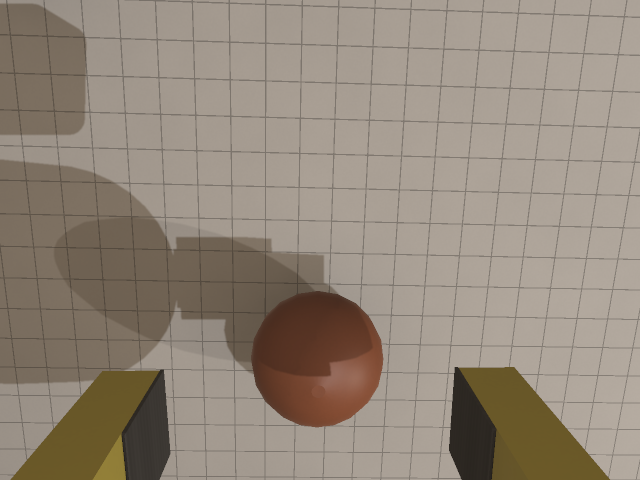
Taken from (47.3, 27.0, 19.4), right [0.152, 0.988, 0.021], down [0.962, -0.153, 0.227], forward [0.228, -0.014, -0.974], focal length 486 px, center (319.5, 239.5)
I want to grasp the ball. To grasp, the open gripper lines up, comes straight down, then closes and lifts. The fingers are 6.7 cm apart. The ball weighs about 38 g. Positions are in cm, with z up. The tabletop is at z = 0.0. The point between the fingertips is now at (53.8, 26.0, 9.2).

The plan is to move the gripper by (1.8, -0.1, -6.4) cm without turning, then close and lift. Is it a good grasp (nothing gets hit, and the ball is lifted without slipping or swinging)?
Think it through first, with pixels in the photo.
Open fingertips: (224, 355) and (404, 353)
Their height above the table: 2.8 cm
Way in: clear.
The fingers overlap it by 2.2 cm from their tips.
Width at the pads: 4.8 cm
Once gripped, the pads press on it about 10° from head-on.
Weight: about 38 g
Center of mass: (317, 356), 0.2 cm horizontally from the middle of where it's gripped
The pads can hold that.
Answer: Yes.

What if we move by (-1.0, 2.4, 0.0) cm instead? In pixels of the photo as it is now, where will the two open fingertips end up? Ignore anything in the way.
(262, 357) and (551, 354)

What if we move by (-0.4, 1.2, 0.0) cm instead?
(215, 388) and (501, 385)

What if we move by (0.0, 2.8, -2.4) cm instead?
(289, 349) and (524, 347)

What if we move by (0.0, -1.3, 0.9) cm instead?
(98, 444) and (405, 440)
